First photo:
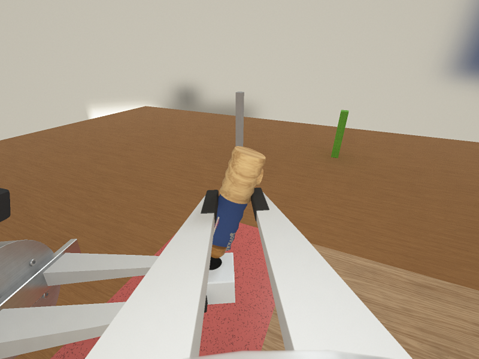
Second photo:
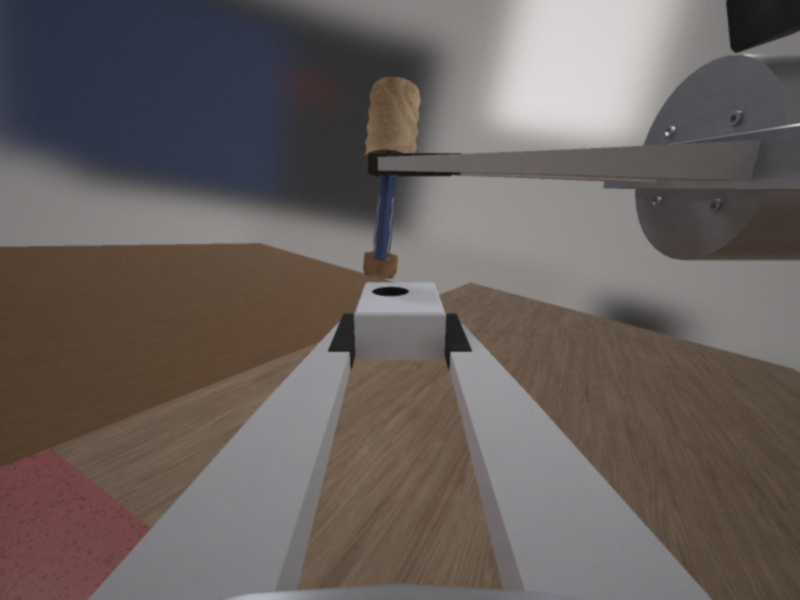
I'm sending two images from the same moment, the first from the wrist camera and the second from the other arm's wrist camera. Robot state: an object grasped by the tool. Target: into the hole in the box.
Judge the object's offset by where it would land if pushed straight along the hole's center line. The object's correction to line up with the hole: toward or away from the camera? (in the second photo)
Toward

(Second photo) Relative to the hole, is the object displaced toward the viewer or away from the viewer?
Away from the viewer

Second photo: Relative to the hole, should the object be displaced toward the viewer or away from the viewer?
Toward the viewer

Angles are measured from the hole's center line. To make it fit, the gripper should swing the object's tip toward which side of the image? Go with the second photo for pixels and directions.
Right

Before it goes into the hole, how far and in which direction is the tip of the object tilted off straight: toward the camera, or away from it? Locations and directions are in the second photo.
20° toward the camera

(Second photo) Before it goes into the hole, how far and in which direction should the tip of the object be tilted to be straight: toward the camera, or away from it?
20° away from the camera

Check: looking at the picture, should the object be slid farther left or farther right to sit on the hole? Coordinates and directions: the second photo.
Farther right

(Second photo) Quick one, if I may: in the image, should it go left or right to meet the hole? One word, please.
right

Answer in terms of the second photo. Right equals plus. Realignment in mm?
4.4 mm
